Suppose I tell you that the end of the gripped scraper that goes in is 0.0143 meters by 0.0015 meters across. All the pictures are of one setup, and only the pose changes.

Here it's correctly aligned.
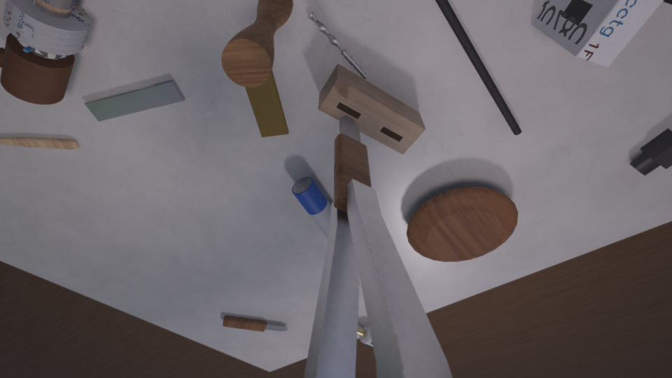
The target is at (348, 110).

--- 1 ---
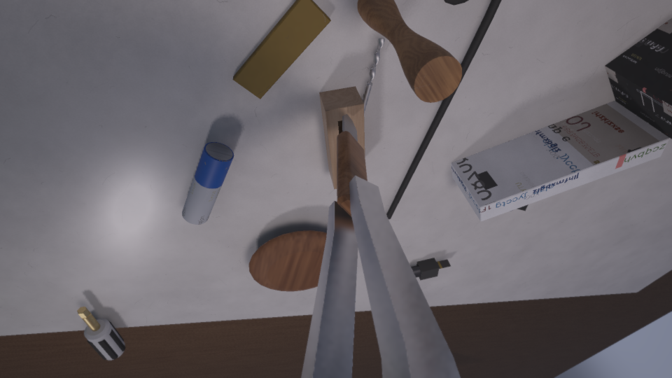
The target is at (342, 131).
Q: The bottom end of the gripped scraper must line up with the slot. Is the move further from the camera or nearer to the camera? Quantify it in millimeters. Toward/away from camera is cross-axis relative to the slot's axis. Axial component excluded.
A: 10 mm further

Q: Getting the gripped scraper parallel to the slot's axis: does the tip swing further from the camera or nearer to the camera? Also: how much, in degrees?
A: 7° nearer

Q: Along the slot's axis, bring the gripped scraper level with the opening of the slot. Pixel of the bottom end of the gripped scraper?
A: (348, 116)

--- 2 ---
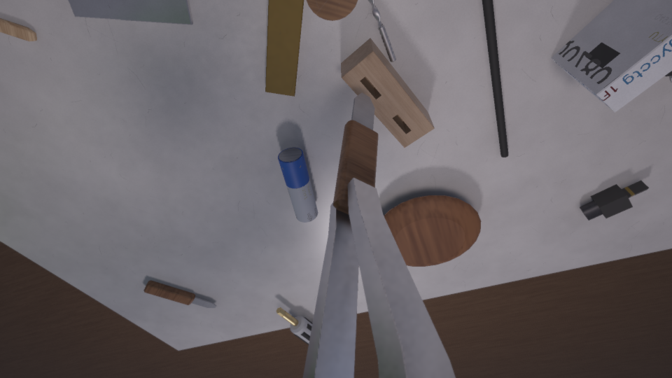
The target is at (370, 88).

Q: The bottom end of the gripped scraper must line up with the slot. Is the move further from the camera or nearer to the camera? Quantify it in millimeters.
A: 3 mm further

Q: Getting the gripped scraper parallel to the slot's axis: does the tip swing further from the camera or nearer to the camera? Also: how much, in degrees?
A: 11° further

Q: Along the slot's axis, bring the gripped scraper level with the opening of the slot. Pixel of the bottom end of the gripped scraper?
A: (364, 85)

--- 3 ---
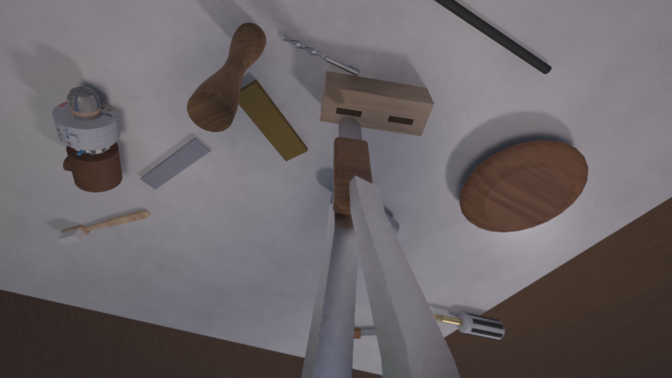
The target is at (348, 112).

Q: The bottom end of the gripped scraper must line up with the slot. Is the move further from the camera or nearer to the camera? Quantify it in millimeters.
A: 0 mm

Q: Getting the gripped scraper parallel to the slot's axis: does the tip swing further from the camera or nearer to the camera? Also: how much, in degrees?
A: 0°

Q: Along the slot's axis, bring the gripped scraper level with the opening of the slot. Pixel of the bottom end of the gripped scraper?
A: (348, 112)

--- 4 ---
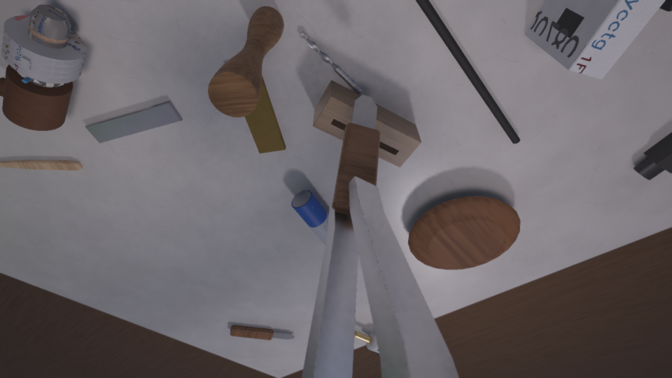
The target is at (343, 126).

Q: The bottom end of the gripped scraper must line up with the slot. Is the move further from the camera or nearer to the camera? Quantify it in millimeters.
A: 23 mm further

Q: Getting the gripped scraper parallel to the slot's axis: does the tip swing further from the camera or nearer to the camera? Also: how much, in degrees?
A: 11° further

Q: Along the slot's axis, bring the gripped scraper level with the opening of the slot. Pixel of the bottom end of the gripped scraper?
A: (366, 93)

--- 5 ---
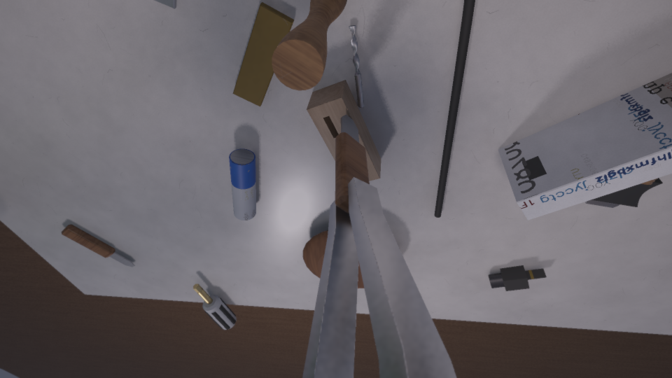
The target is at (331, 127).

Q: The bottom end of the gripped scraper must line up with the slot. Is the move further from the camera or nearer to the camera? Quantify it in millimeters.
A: 11 mm further

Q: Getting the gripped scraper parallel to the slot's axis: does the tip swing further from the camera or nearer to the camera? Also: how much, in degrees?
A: 4° nearer

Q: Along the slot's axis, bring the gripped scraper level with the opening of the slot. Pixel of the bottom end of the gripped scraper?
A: (349, 117)

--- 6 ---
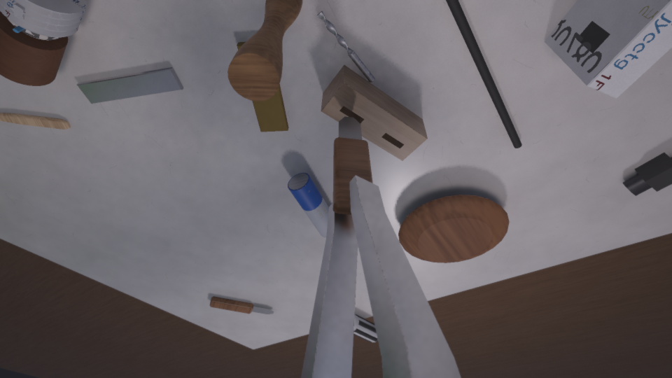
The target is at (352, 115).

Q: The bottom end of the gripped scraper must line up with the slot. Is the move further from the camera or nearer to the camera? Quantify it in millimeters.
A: 0 mm

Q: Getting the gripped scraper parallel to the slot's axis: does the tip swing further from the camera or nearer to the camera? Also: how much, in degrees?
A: 4° nearer

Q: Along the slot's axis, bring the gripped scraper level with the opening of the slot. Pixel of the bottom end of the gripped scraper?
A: (349, 115)

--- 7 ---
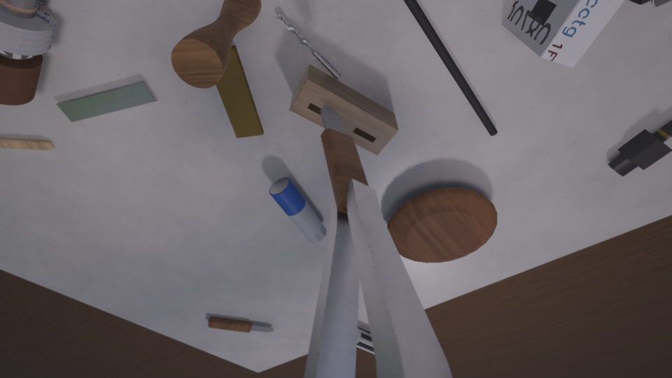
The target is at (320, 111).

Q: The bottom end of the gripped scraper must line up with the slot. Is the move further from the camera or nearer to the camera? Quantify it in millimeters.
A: 9 mm further

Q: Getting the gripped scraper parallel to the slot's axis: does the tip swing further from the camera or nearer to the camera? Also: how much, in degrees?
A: 6° further

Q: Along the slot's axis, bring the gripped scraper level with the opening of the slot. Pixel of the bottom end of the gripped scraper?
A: (328, 99)
